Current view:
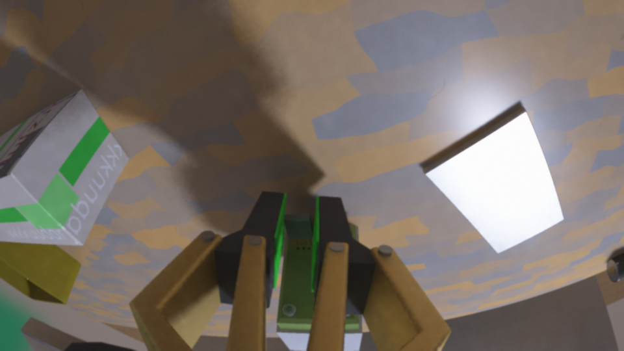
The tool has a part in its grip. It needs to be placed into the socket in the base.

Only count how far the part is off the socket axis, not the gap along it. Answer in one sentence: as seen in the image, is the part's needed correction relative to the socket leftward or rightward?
Its needed correction is rightward.
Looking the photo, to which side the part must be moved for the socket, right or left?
Right
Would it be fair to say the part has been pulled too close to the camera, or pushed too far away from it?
pushed
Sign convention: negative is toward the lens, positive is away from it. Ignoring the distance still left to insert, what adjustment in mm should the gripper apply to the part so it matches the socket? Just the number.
-2.4
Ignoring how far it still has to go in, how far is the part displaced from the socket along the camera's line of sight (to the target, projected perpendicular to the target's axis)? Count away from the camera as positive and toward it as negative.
+2.4 mm
